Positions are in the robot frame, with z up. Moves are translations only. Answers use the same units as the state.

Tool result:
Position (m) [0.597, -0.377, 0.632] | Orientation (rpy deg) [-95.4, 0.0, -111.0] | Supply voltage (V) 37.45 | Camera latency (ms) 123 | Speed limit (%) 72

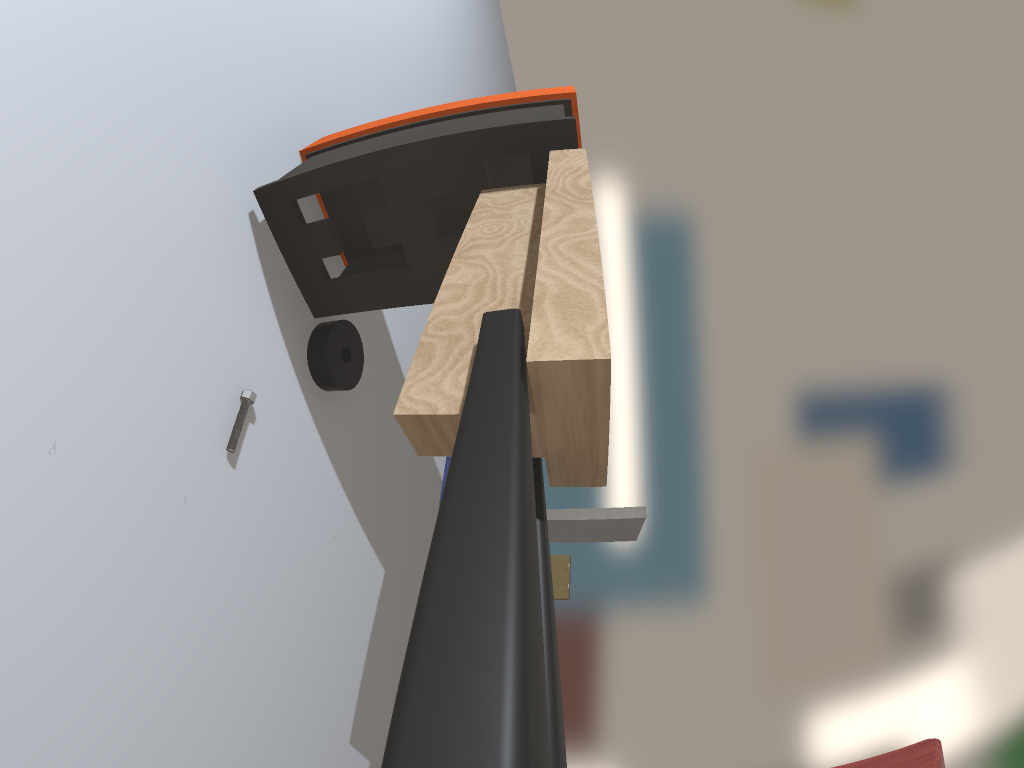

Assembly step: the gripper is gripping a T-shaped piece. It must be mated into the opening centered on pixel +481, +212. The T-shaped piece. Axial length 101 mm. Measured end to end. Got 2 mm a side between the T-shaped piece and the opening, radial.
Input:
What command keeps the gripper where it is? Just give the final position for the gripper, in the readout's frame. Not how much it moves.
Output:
[0.597, -0.377, 0.632]
